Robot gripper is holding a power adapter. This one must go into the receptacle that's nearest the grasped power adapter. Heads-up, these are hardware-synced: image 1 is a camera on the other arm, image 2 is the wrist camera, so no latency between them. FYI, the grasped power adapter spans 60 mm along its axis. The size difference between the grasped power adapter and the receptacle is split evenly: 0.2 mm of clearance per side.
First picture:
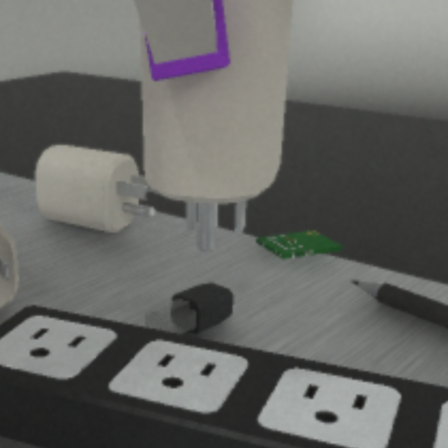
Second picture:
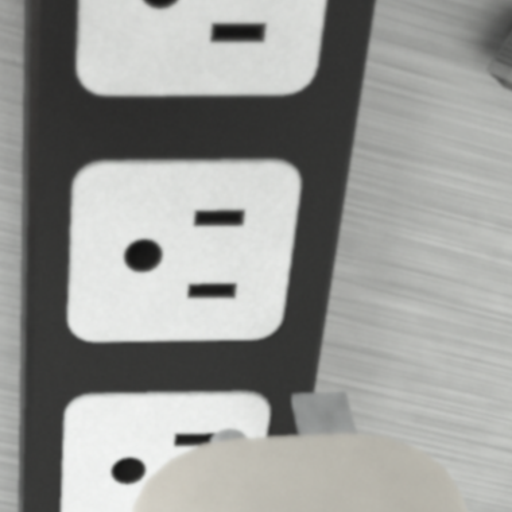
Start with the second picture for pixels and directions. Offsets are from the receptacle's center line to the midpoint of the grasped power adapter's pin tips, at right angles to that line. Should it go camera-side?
Yes.
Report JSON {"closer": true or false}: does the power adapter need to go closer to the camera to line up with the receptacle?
{"closer": true}
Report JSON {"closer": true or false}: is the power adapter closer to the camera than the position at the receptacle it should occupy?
{"closer": false}
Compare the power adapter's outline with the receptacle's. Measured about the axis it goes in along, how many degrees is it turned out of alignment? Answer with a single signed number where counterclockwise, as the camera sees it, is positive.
+7.5 degrees
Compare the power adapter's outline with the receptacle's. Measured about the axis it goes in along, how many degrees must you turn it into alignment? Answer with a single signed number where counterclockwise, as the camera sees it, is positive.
-7.5 degrees
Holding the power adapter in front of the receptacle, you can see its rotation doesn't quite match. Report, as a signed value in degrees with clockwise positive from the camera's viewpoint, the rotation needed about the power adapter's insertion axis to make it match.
+7.5 degrees
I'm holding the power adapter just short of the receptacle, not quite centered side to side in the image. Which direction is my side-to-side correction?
Leftward.
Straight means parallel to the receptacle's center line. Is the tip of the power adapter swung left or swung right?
It's swung right.
